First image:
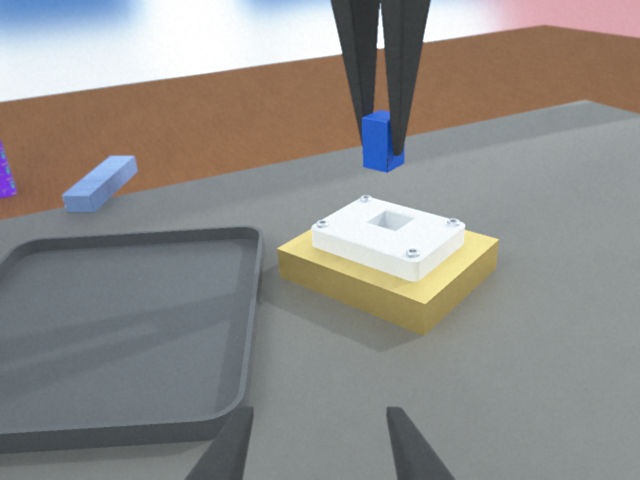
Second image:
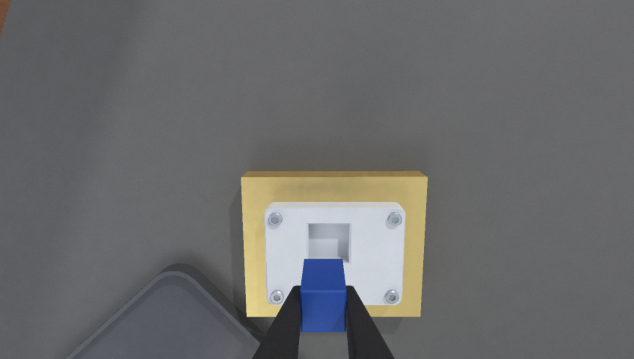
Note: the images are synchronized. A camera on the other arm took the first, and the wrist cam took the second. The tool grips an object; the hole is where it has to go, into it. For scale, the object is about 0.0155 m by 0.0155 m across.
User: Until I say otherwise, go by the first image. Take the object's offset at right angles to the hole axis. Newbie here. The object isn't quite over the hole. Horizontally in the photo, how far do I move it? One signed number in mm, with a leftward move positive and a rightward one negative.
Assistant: -3 mm
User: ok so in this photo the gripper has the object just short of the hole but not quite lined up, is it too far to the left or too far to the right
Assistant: too far to the left
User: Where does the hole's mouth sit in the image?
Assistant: [390, 219]
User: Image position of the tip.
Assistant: [383, 166]
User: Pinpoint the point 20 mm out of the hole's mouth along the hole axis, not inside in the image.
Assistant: [390, 185]
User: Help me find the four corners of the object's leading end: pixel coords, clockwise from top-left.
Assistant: [364, 167], [380, 159], [402, 164], [387, 173]
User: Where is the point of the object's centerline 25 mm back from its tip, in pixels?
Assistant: [383, 119]
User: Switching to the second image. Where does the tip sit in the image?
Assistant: [323, 276]
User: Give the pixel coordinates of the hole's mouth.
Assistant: [328, 244]
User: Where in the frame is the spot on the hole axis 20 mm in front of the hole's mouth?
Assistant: [329, 260]
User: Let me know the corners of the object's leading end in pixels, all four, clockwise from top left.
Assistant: [305, 259], [340, 259], [340, 292], [306, 292]
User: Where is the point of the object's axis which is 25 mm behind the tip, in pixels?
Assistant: [323, 308]
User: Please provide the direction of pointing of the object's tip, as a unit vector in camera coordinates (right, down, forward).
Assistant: [0.00, -0.19, 0.98]
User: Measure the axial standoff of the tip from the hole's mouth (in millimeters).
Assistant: 31 mm
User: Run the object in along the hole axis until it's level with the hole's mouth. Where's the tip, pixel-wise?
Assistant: [323, 248]
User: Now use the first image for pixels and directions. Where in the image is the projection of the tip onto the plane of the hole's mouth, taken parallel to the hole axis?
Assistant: [383, 219]
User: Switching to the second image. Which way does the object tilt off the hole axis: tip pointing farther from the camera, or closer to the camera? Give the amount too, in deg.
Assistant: 0 degrees
